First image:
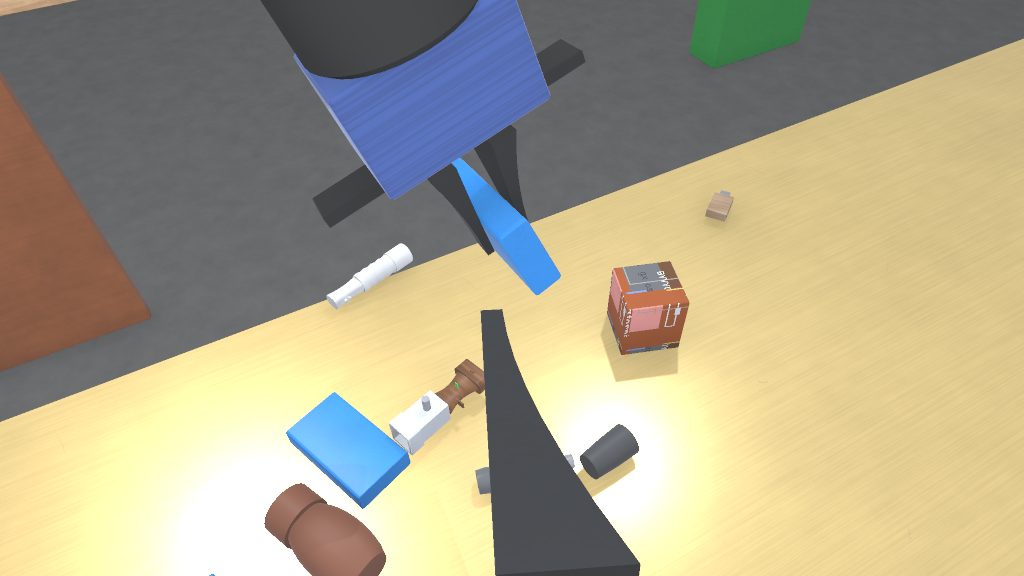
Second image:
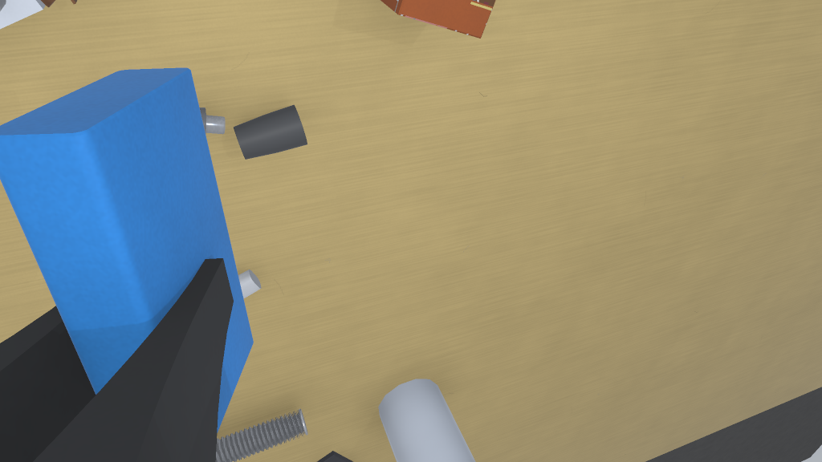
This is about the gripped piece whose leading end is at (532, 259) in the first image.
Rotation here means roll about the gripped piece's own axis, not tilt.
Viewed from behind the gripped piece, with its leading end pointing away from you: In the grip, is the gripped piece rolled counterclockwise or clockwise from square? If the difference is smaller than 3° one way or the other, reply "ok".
Clockwise

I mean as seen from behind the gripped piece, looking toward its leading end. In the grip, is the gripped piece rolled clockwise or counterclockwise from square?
Clockwise

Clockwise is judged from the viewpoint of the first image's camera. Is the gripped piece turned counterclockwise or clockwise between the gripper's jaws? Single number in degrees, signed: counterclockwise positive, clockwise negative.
5

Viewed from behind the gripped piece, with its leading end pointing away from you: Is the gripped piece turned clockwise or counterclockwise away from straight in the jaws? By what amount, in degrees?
5° clockwise

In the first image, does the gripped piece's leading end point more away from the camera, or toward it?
Toward
